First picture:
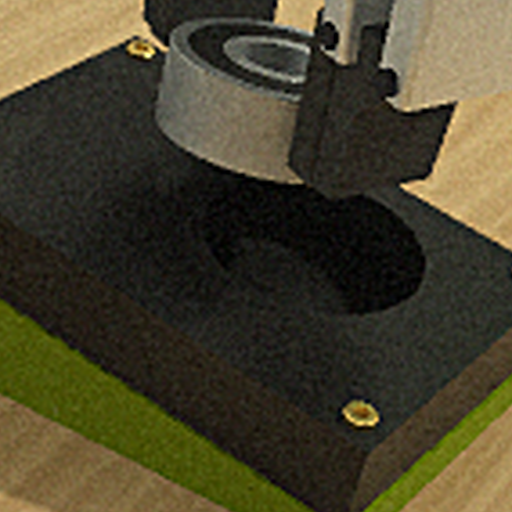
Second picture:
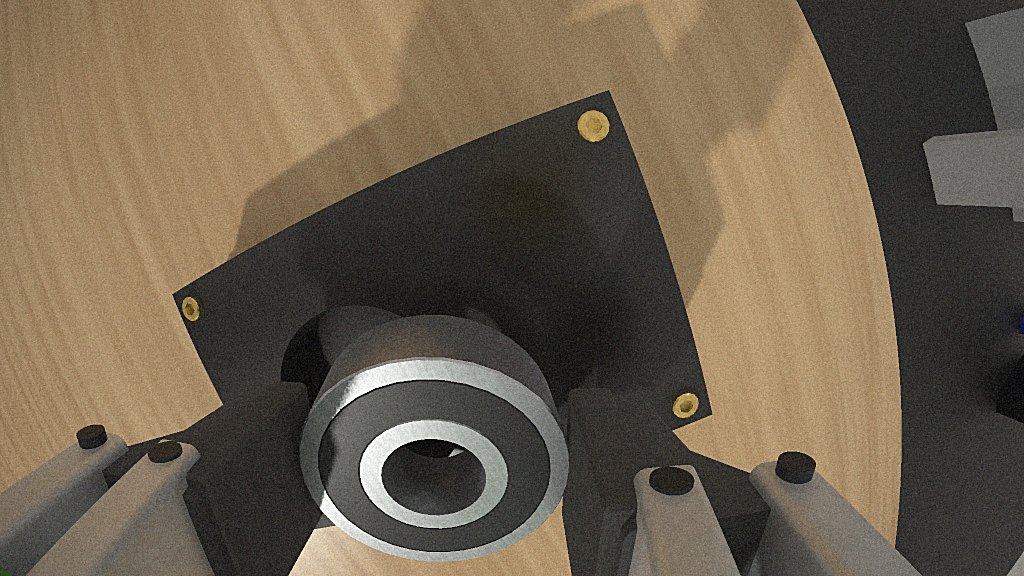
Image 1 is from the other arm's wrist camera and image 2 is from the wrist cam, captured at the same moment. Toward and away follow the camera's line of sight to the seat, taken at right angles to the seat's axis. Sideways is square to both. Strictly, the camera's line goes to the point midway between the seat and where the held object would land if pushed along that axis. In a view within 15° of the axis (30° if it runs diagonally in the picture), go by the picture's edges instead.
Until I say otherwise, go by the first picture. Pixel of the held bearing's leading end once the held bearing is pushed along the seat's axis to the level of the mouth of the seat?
(253, 189)

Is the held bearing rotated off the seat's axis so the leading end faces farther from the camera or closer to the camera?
Closer

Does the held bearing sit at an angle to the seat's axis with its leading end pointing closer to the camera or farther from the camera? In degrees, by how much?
Closer, 11°

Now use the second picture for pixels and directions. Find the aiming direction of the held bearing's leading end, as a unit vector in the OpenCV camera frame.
[-0.11, -0.33, 0.94]

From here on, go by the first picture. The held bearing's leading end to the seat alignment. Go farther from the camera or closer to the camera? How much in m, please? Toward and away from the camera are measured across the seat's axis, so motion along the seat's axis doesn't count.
Closer, 0.0116 m

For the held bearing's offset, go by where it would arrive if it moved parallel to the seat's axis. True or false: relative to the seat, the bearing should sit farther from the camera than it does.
False

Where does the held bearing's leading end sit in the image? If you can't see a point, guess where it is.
(266, 135)

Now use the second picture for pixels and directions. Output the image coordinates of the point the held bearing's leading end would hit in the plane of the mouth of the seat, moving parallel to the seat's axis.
(447, 394)

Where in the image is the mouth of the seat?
(366, 402)

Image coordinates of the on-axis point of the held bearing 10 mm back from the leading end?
(434, 459)

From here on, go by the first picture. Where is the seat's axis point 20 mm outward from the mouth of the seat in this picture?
(339, 152)

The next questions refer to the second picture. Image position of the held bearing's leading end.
(436, 423)

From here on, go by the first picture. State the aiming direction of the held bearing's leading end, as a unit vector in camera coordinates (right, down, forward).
[-0.21, 0.85, 0.48]

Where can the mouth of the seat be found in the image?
(314, 241)

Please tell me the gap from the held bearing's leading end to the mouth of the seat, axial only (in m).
0.0124 m

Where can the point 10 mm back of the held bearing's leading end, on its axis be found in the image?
(278, 84)

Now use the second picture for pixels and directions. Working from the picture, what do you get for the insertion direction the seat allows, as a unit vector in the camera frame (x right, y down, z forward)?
[0.04, -0.22, 0.98]

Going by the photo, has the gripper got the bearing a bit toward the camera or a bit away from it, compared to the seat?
A bit toward the camera, 11.5 mm.
